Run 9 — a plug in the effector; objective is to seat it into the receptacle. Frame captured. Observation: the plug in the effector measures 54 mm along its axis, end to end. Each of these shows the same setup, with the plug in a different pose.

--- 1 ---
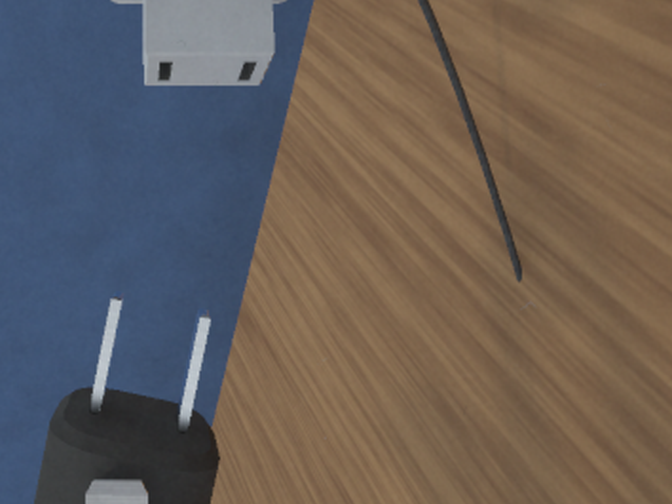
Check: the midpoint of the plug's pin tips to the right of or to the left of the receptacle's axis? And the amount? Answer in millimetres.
7 mm left

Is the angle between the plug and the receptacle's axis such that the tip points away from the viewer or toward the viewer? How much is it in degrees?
14° toward

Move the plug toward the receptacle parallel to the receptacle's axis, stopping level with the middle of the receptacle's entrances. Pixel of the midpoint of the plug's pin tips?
(159, 72)

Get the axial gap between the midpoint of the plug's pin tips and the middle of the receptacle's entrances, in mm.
36

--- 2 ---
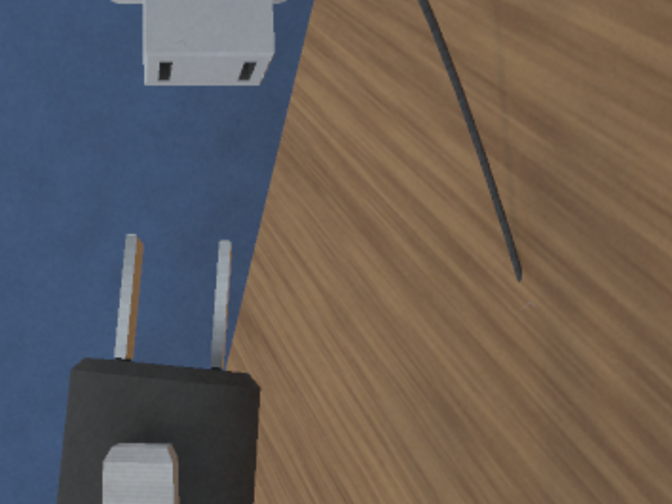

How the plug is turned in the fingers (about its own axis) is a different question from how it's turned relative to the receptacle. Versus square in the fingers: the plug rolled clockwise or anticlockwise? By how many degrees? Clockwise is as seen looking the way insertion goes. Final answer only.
0°

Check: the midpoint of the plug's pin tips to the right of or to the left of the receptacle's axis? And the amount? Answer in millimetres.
4 mm left

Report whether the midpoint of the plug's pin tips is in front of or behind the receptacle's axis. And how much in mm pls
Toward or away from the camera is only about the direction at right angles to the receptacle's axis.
6 mm in front

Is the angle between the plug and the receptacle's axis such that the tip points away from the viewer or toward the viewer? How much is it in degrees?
1° toward

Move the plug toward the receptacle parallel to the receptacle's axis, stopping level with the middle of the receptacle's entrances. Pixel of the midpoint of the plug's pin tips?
(177, 56)

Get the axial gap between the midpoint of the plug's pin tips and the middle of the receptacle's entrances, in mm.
28

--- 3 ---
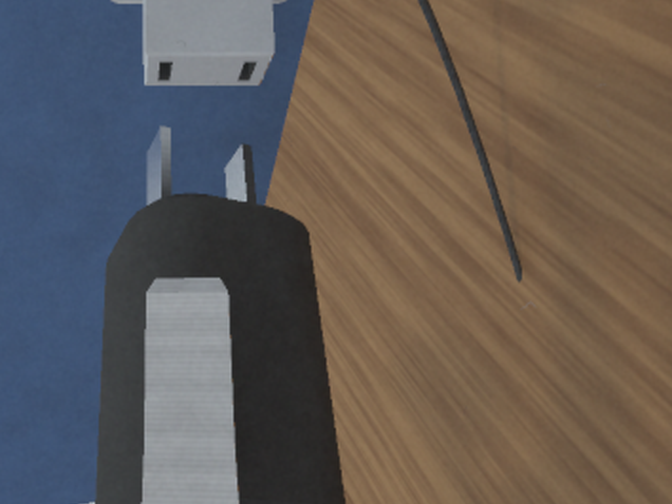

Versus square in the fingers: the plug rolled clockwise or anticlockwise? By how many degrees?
25° clockwise

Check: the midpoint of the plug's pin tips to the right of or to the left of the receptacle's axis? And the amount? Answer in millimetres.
1 mm left

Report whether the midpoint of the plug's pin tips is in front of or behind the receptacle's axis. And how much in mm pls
1 mm in front

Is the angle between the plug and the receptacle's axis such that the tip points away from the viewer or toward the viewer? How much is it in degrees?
20° away

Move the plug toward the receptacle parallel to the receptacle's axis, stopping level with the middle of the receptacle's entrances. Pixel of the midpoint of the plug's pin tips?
(197, 69)

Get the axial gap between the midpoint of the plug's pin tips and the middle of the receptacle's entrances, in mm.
12

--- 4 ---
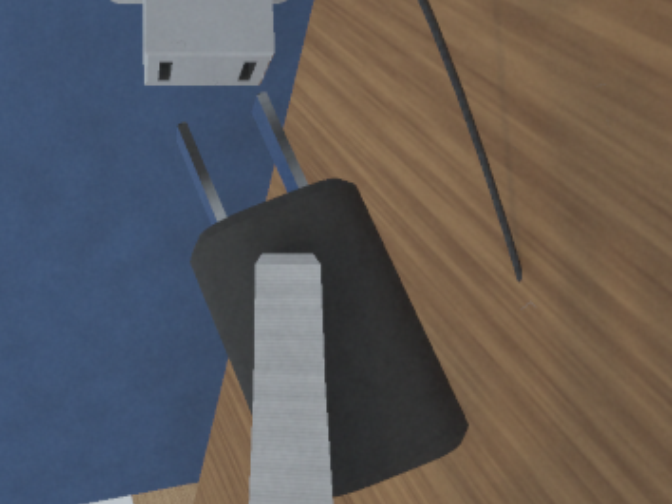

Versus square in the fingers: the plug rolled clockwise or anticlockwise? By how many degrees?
8° clockwise

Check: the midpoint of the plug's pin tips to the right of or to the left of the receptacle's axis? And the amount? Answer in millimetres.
2 mm right

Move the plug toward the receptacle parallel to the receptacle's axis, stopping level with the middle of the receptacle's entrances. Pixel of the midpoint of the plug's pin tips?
(217, 71)

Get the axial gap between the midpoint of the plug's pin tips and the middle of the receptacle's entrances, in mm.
7
